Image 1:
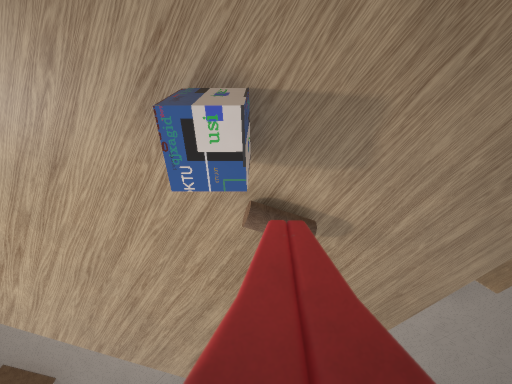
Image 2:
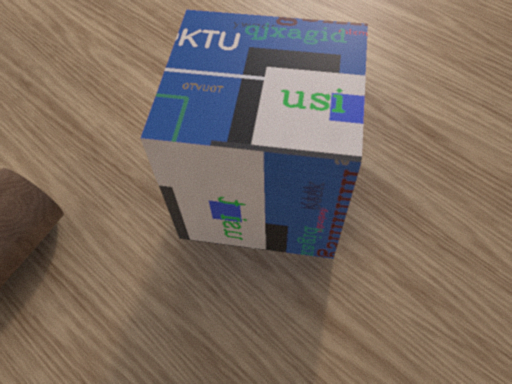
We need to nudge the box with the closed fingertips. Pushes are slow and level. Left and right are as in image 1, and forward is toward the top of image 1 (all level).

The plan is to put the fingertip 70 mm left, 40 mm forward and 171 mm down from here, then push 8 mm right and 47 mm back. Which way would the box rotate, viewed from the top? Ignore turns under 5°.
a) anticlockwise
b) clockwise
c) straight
c
